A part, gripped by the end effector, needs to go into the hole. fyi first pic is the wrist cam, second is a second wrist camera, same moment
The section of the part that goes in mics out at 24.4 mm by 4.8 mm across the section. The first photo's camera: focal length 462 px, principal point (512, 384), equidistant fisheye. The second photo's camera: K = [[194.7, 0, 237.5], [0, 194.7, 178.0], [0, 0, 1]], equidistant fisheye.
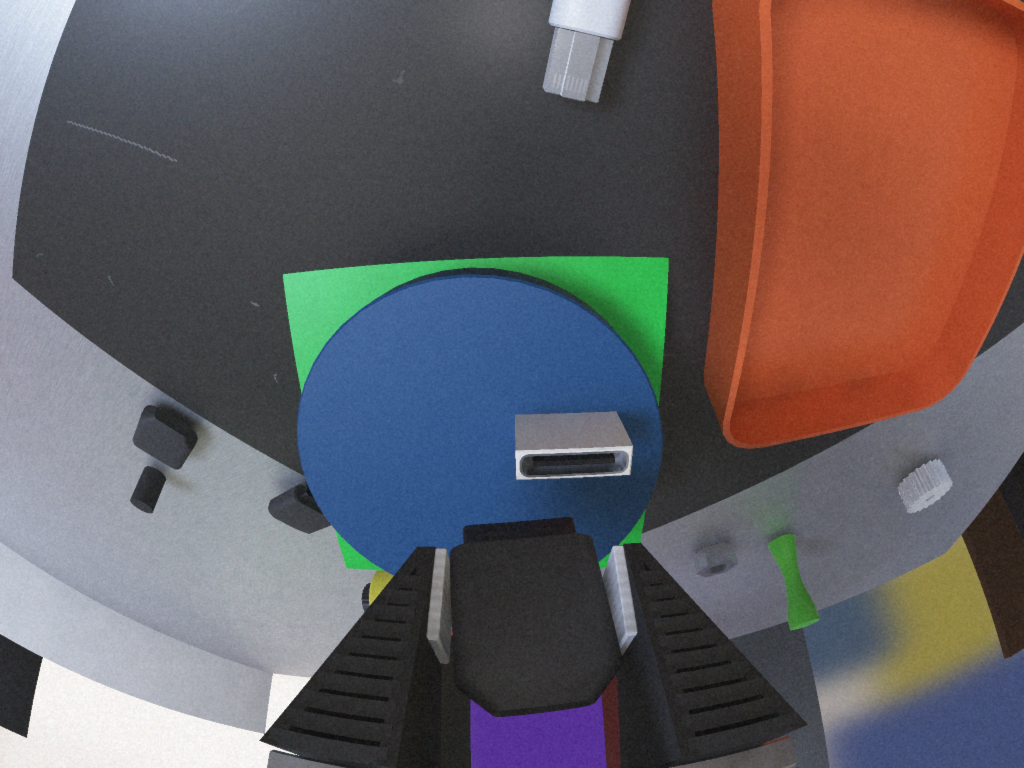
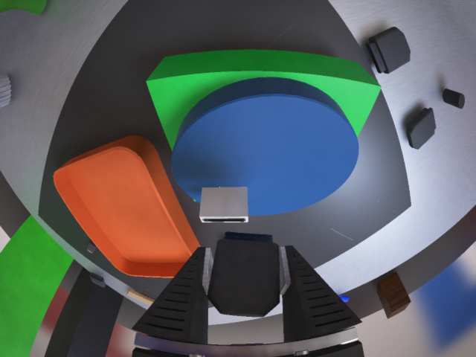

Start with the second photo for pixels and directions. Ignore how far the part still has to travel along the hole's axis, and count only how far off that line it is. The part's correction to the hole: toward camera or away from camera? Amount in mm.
Away from camera, 8.8 mm.
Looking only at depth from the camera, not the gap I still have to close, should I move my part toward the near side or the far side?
Toward the far side.
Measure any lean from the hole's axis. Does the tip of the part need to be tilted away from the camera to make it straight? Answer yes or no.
no
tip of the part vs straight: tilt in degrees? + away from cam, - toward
+17°
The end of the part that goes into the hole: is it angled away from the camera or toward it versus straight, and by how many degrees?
Away from the camera, 17°
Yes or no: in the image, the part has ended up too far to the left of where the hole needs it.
No
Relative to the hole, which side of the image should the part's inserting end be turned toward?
Left
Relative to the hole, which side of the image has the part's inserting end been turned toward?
Right
